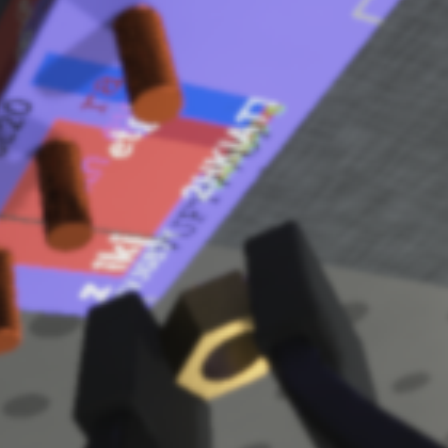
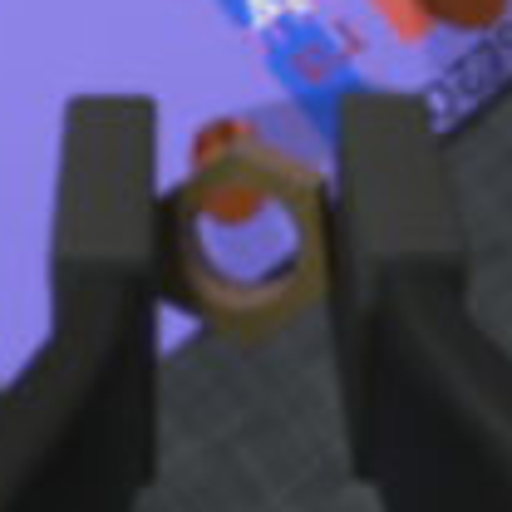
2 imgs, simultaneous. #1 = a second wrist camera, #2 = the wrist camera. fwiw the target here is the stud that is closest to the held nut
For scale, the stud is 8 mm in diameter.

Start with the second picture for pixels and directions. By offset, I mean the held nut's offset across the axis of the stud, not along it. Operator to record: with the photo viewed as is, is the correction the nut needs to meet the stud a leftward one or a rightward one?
Leftward

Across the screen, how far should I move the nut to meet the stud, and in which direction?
1 mm to the left

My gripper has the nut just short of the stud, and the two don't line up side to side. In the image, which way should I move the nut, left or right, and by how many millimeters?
Left, 1 mm

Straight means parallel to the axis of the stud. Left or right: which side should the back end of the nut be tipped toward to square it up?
Right

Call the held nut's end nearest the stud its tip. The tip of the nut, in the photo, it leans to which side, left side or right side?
right

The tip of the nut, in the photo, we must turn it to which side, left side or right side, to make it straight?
left

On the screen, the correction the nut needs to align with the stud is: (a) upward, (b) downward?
(b) downward

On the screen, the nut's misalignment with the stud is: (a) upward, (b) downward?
(a) upward
